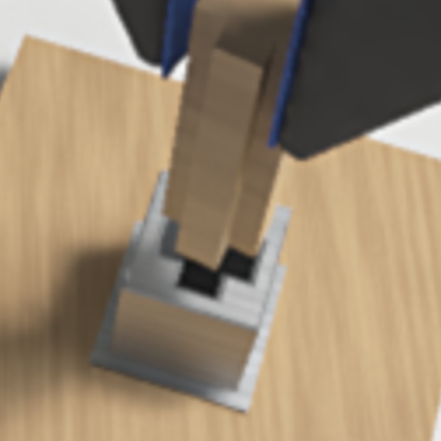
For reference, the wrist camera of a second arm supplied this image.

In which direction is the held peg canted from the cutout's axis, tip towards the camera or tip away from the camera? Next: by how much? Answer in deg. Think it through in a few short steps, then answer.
Tip at [216, 217]
30 mm back along its center line: [245, 86]
If it were straight, that would be at [254, 85]
The difference has a component of 3.5 px towards the camera
At about 8.42 px/mm, that's 3.5 / 8.42 = 0.4 mm
Its rear end leans asin(0.4 / 30) = 1° that way, so its tip points away from the camera
So: Away, 1°

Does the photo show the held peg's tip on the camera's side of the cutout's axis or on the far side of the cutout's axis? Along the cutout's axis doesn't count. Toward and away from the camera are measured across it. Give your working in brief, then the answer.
Tip at [216, 217], cutout at [209, 247]
Gap along the axis ≈ 15.6 mm
Pushed straight in, it lands at [200, 275]
Its miss has a component of 29.4 px towards the camera
Scale that way ≈ 7.41 px/mm
Offset = 29.4 / 7.41 = 4.0 mm
So: Camera's side

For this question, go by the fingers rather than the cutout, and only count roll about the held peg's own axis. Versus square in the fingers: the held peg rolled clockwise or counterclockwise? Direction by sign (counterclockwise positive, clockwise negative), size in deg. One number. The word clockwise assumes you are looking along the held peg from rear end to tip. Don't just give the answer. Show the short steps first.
Across its tip, its midline runs from [170, 196] to [263, 239]
Square in the fingers, that would run from [174, 189] to [258, 246]
So it's rolled about 11° counterclockwise
So: 11

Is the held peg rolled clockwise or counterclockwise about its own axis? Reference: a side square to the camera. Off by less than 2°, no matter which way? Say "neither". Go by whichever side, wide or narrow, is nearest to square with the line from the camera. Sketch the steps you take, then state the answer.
Across its tip, its midline runs from [170, 196] to [263, 239]
Square to the camera, that would run from [166, 206] to [266, 229]
So it's rolled about 13° clockwise
So: Clockwise

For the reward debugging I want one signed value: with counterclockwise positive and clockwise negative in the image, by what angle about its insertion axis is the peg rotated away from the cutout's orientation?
-9°

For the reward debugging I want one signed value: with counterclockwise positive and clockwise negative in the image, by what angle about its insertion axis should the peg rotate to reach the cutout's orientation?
9°

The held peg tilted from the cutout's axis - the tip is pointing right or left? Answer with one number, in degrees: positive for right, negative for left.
1
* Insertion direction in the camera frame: [-0.10, 0.57, 0.82]
